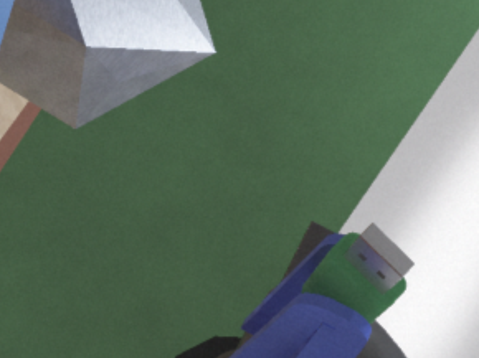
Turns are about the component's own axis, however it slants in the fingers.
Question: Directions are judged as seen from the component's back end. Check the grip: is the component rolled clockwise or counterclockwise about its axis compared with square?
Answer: Counterclockwise
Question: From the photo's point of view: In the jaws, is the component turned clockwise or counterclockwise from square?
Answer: Clockwise
